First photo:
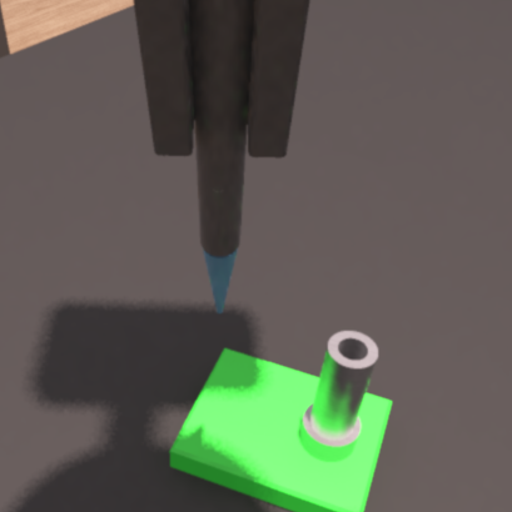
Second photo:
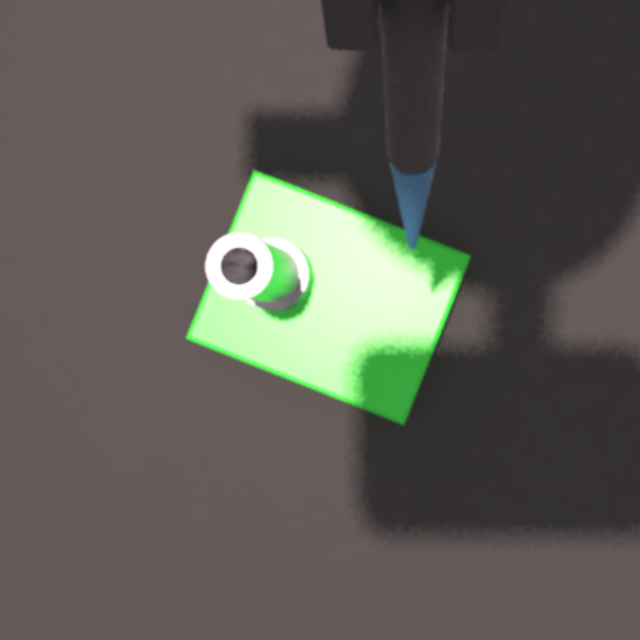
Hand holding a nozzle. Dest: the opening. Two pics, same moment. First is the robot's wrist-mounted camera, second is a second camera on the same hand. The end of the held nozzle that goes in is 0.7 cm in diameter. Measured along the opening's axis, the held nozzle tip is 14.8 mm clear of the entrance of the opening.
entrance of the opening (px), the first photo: x=353, y=349
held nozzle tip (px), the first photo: x=219, y=310
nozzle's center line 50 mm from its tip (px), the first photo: x=220, y=179
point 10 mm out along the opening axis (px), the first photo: x=360, y=321
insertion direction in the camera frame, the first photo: [-0.06, 0.68, 0.73]
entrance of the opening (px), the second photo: x=239, y=266
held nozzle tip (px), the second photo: x=412, y=245
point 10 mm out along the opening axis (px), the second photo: x=226, y=262
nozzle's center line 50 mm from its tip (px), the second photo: x=413, y=71
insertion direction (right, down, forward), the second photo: [0.01, 0.03, 1.00]
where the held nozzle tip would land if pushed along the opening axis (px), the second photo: x=415, y=252
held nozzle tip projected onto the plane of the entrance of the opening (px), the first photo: x=217, y=353
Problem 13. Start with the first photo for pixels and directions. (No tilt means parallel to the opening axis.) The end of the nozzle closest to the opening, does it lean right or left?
It leans left.
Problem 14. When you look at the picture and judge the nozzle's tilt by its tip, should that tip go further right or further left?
The tip should go further right.
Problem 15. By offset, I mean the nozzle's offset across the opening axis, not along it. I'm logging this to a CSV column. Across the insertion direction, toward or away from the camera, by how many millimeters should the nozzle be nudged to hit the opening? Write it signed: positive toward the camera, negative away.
-9.4
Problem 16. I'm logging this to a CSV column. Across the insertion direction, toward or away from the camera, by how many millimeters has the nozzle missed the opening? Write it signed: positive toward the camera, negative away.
9.4
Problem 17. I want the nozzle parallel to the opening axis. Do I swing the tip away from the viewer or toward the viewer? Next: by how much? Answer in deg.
toward, 21 degrees
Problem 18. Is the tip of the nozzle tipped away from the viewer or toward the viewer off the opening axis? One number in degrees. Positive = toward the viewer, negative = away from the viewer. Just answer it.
-21
